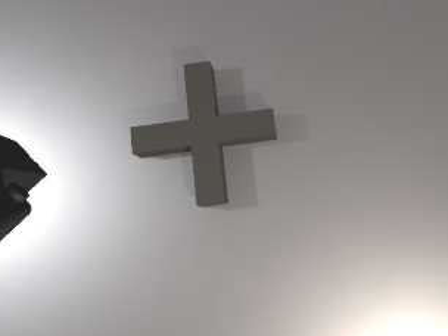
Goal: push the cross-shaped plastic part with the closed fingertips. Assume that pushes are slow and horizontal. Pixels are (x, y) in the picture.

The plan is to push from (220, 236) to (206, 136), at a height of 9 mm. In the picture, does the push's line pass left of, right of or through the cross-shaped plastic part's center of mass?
Through it

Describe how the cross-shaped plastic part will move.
It slides along with almost no turn.
